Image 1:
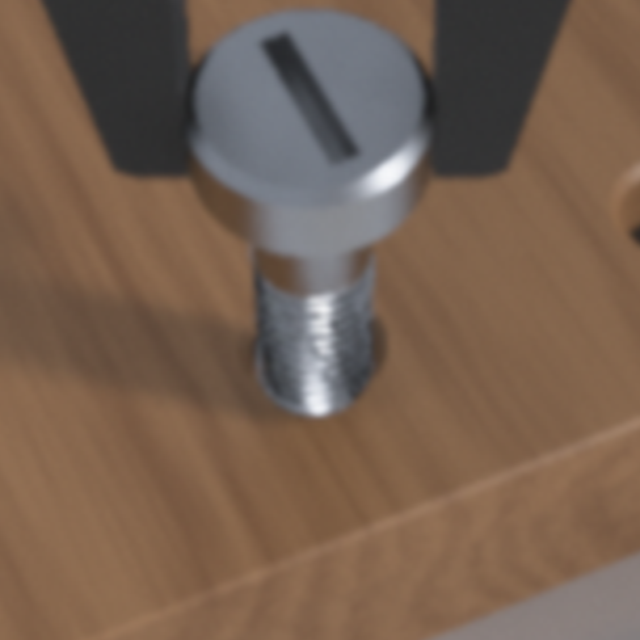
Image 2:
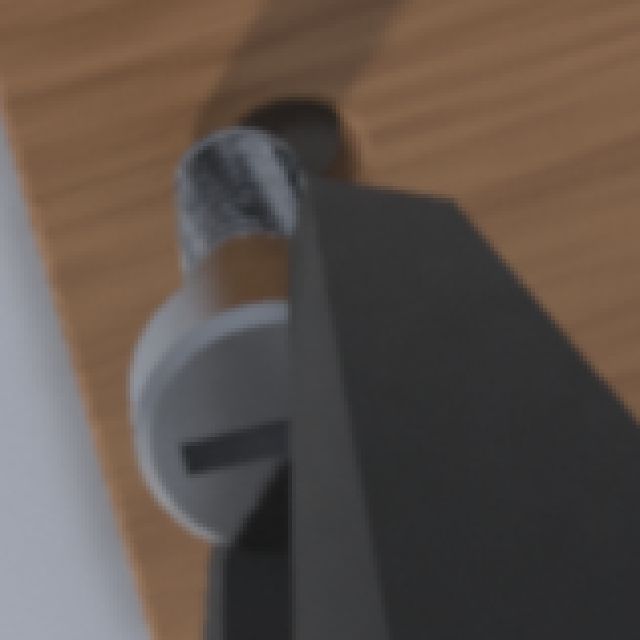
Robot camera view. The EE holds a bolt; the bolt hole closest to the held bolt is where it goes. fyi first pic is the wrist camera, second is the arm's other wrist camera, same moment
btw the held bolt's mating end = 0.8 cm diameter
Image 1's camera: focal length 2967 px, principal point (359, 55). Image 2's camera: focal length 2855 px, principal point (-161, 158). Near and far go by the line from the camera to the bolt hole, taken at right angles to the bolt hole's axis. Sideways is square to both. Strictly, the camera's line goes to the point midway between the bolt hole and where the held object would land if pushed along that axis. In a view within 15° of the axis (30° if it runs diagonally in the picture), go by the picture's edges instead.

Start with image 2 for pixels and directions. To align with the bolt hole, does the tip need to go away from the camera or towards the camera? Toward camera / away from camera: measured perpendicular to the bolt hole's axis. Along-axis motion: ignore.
Away
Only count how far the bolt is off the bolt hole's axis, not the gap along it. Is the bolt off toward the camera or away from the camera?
toward the camera
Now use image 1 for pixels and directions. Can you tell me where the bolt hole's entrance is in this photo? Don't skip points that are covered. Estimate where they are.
(313, 346)
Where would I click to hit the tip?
(315, 369)
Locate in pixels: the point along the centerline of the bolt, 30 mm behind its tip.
(309, 100)
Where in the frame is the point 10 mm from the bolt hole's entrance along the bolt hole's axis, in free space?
(303, 247)
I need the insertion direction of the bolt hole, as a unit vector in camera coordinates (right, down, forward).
[0.05, 0.73, 0.68]
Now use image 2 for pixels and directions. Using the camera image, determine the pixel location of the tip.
(237, 183)
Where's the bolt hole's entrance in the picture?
(293, 170)
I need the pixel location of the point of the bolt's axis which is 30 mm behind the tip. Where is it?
(281, 434)
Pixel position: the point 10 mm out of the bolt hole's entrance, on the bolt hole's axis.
(336, 238)
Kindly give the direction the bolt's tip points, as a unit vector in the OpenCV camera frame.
[0.05, -0.43, 0.90]
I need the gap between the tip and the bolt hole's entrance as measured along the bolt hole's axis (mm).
2.3 mm
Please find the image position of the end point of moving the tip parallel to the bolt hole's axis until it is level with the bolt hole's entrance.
(229, 168)
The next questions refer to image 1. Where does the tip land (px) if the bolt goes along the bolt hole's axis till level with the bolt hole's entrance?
(317, 391)
